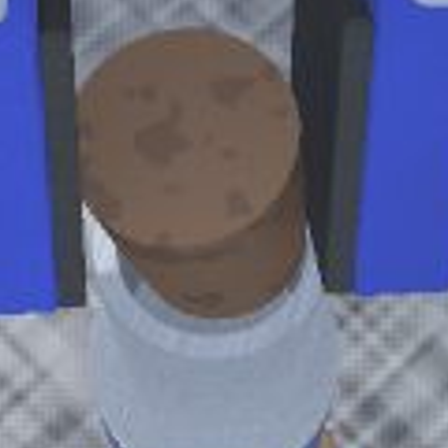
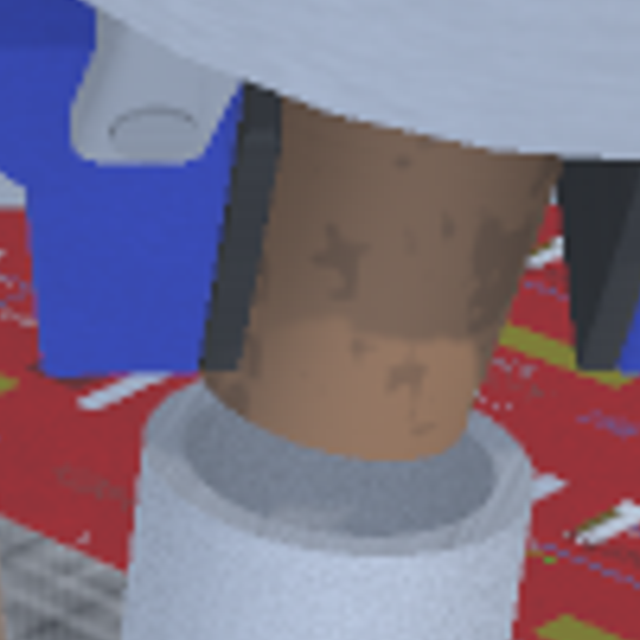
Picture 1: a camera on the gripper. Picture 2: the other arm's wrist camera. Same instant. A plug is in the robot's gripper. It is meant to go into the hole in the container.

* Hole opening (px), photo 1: [211, 244]
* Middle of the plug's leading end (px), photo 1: [220, 238]
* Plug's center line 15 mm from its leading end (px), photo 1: [197, 178]
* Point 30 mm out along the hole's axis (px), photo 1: [209, 111]
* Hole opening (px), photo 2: [338, 457]
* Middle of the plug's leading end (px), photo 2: [331, 390]
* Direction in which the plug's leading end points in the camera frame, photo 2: [-0.21, 0.89, 0.41]
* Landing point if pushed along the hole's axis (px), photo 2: [323, 449]
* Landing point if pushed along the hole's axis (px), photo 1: [220, 252]
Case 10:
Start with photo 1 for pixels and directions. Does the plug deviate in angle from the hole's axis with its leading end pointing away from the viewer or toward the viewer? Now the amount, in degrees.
1° away
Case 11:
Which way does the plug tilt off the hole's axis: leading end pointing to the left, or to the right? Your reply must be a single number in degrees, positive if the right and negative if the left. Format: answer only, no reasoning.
7
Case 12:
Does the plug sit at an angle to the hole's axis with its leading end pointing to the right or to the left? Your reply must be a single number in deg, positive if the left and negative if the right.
-7
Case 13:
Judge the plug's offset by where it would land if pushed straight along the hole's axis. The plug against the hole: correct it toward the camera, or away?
away
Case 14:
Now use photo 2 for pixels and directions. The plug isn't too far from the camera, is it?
Yes, it is.
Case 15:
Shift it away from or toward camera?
Toward
